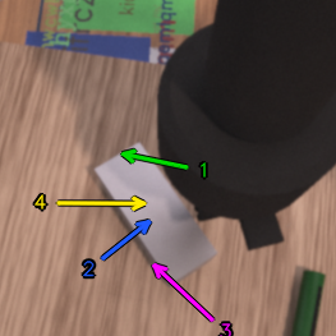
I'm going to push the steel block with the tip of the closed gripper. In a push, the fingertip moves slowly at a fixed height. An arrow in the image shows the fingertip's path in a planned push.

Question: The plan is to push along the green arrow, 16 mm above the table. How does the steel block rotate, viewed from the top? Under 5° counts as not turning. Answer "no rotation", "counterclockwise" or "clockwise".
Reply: counterclockwise
